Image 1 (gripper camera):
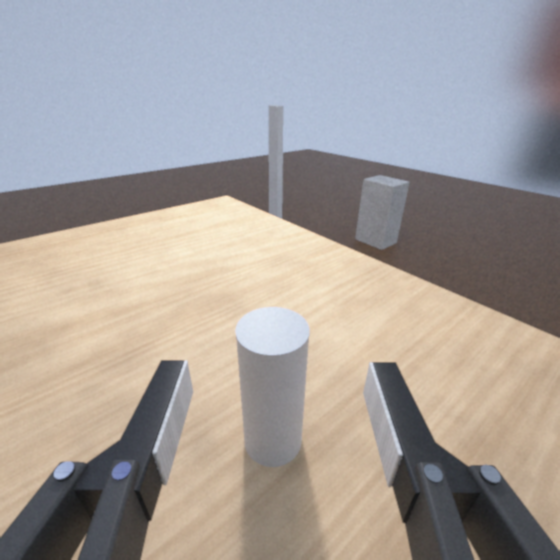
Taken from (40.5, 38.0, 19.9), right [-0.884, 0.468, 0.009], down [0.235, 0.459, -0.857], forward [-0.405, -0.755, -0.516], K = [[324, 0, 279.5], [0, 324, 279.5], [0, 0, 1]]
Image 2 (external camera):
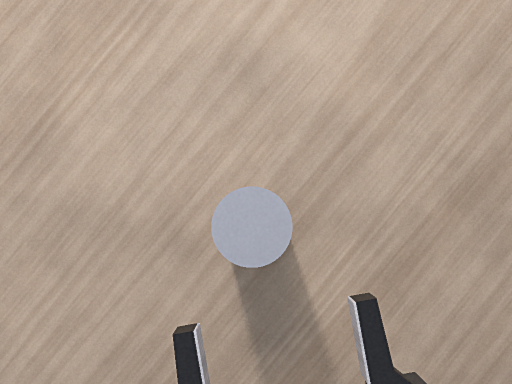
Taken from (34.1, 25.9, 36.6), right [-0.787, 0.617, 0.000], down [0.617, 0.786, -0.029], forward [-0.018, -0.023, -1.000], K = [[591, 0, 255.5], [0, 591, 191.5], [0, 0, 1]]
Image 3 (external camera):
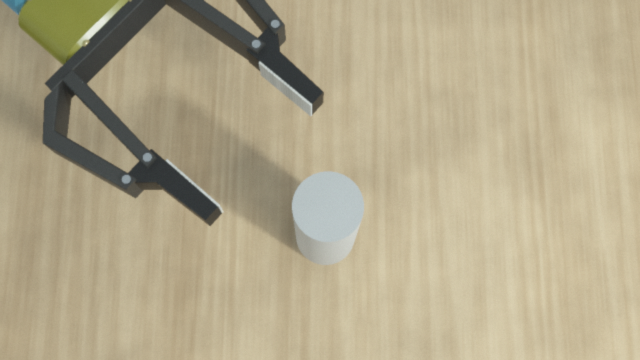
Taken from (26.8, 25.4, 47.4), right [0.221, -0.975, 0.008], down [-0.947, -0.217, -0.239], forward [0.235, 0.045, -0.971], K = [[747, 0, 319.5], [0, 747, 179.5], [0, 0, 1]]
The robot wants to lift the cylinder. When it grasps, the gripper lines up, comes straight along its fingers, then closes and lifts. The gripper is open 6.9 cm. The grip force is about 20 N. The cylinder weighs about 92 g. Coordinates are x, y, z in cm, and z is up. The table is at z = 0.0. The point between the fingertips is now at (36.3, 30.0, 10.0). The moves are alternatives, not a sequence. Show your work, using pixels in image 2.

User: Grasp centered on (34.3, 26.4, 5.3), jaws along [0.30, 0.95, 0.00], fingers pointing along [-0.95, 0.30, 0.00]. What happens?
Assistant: Open fingertips: (235, 157) and (281, 279)
Their height above the table: 5.3 cm
Way in: clear.
The fingers overlap it by 2.3 cm from their tips.
Width at the pads: 3.7 cm
Once gripped, the pads press on it head-on.
Weight: about 92 g
Center of mass: (252, 224)
The pads can hold that.
Answer: It's held firmly, and lifts cleanly.

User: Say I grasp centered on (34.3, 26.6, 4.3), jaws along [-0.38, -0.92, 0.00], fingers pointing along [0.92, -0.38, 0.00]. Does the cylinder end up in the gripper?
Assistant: Open fingertips: (244, 159) and (278, 281)
Their height above the table: 4.3 cm
Way in: clear.
The fingers overlap it by 1.4 cm from their tips.
Width at the pads: 3.5 cm
Once gripped, the pads press on it about 15° from head-on.
Weight: about 92 g
Center of mass: (252, 224)
The pads can hold that.
Answer: Yes.

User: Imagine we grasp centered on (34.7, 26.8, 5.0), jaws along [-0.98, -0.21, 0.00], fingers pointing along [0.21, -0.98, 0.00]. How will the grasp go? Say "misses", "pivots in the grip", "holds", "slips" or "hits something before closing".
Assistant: Open fingertips: (215, 279) and (297, 179)
Their height above the table: 5.0 cm
Way in: clear.
The fingers overlap it by 1.5 cm from their tips.
Width at the pads: 3.6 cm
Once gripped, the pads press on it about 10° from head-on.
Weight: about 92 g
Center of mass: (252, 224)
The pads can hold that.
Answer: holds
